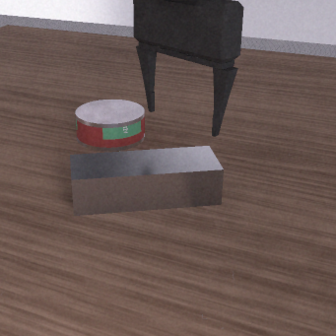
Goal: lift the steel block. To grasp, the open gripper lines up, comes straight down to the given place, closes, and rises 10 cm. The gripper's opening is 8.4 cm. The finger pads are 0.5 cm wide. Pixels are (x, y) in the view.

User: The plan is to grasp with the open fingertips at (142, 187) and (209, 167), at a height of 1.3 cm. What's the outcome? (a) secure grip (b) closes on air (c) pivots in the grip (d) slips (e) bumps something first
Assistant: e
